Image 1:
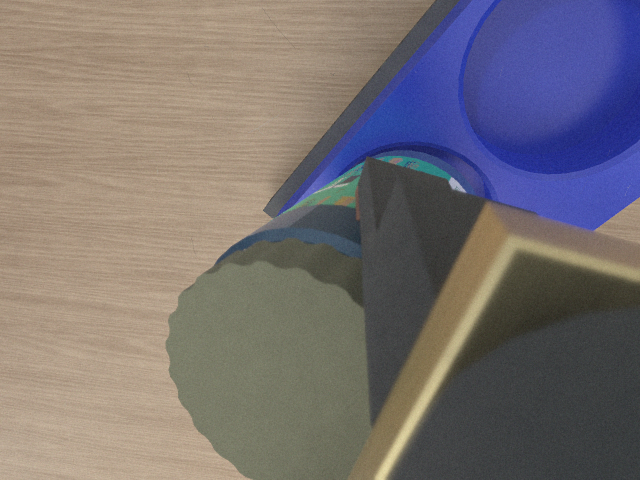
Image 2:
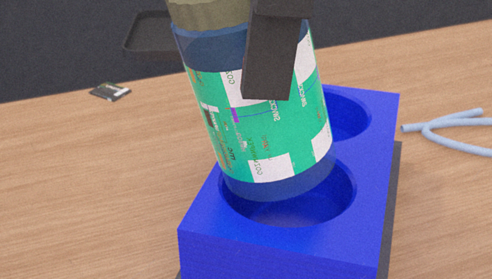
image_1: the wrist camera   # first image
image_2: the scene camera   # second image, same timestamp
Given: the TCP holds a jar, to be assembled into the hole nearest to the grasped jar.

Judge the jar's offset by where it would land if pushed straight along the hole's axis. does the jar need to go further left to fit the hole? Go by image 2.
no
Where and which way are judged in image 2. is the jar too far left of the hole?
yes
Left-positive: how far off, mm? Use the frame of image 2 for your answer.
4.0 mm
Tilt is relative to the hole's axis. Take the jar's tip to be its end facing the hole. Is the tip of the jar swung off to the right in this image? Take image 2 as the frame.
Yes.
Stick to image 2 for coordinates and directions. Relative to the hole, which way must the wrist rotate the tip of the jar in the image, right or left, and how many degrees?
Left, 14 degrees
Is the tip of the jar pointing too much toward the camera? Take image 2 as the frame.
No
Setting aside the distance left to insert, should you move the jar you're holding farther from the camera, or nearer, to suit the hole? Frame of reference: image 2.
Nearer
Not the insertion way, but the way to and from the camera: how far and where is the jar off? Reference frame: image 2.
3.6 mm too far from the camera
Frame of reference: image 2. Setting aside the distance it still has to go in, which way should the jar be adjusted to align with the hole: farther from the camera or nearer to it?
Nearer
